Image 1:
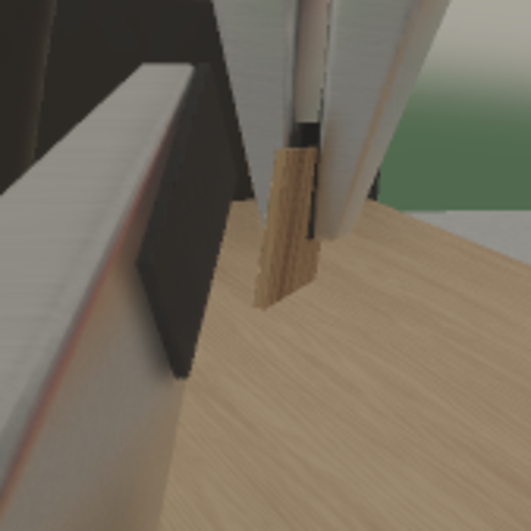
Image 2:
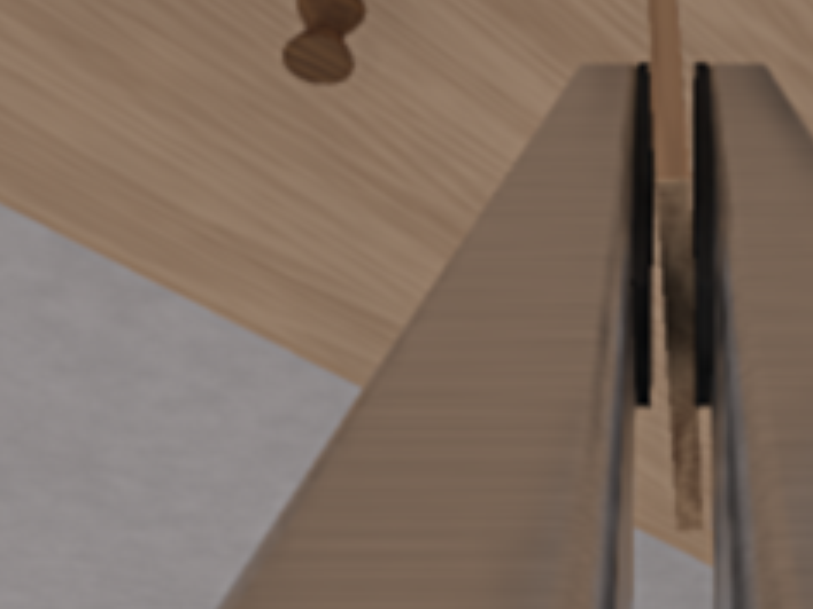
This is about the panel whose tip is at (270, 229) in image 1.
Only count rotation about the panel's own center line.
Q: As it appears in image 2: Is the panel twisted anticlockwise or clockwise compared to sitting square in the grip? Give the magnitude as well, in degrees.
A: anticlockwise, 2°
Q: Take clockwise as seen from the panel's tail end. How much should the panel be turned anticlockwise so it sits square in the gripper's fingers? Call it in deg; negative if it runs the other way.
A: -2
